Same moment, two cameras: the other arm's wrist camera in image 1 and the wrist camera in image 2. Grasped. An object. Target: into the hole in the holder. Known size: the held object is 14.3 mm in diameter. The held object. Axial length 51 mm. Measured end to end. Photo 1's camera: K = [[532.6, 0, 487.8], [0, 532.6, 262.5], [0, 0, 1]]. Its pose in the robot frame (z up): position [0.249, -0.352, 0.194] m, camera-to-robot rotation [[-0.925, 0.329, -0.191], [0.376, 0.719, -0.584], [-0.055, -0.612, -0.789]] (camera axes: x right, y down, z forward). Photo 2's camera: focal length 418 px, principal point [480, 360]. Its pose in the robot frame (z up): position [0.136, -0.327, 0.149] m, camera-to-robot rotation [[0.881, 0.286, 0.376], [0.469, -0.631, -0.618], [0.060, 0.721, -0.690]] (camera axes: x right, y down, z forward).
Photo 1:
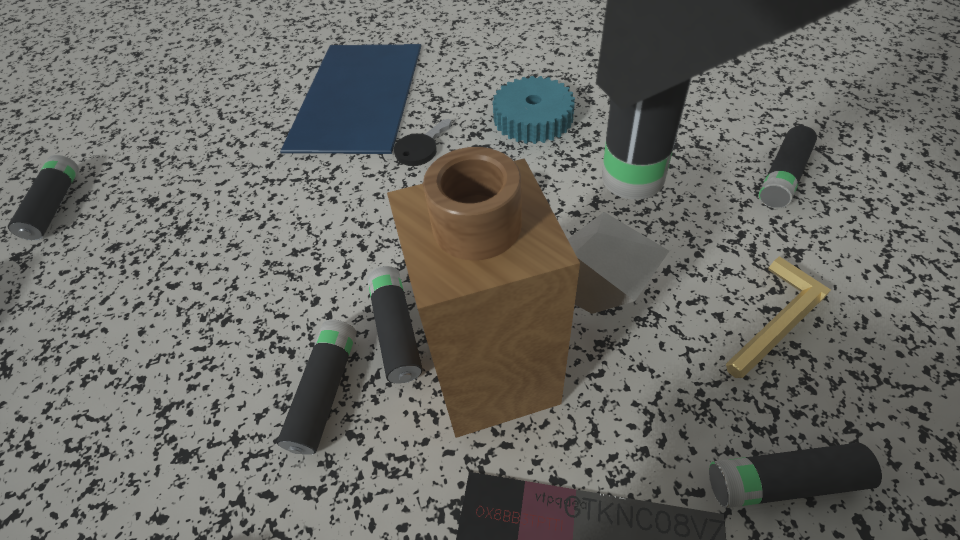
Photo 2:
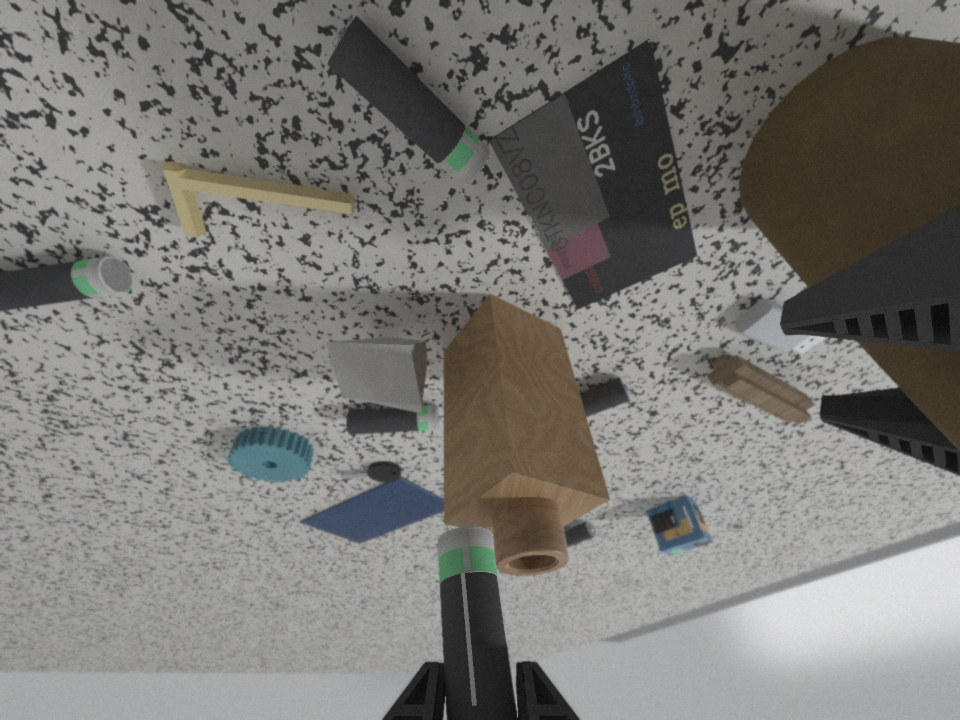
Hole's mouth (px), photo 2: [532, 564]
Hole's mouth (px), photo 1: [471, 178]
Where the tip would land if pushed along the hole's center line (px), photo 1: [631, 183]
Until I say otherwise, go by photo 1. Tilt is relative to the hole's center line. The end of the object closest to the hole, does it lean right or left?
It leans right.
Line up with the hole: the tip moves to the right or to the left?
Left
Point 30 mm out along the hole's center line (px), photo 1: [459, 66]
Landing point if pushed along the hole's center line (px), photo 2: [464, 529]
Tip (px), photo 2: [464, 536]
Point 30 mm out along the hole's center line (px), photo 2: [548, 680]
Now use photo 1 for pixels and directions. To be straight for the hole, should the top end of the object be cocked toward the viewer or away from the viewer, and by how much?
Away from the viewer, 3°
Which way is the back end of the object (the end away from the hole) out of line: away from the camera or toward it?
Toward it
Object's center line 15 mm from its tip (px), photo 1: [642, 127]
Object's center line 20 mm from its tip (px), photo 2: [473, 624]
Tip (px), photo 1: [633, 177]
